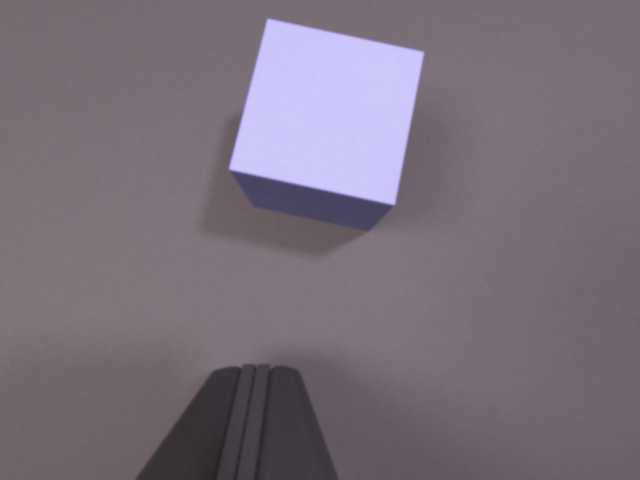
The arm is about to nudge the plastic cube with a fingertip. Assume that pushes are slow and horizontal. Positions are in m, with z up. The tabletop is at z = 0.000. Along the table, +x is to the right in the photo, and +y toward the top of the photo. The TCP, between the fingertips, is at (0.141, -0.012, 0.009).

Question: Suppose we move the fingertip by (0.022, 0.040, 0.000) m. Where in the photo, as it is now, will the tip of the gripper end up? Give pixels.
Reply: (368, 179)

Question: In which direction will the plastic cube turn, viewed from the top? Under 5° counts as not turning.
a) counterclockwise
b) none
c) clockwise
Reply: a
